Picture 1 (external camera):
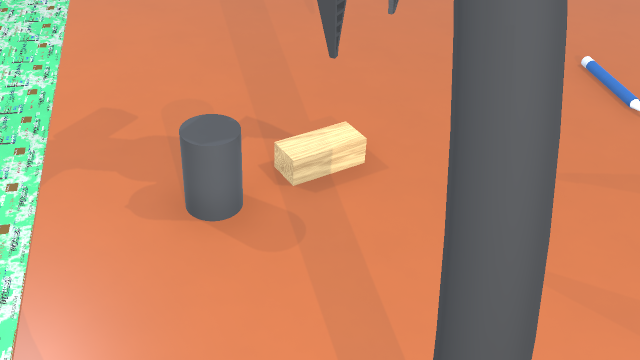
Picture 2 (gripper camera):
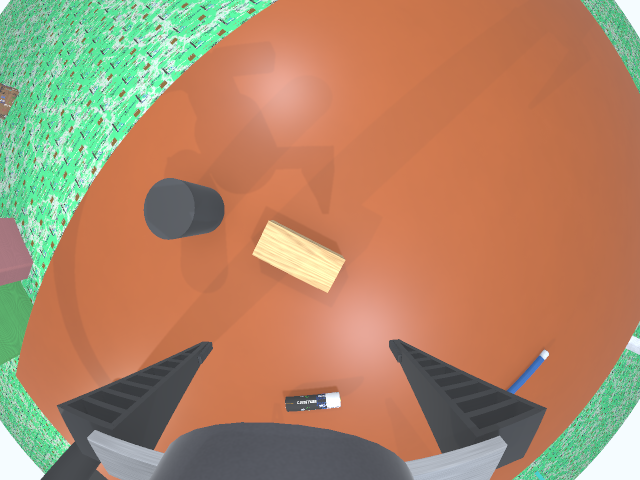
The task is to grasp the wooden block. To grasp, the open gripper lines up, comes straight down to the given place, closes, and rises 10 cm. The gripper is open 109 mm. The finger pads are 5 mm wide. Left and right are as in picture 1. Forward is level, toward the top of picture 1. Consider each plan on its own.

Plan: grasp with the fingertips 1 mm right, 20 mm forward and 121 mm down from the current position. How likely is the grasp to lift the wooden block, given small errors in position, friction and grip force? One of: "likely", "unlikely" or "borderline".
unlikely

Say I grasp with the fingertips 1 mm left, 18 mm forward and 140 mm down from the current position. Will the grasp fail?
Yes

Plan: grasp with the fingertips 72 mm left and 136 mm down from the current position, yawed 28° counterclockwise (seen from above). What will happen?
It slips out as the fingers close.
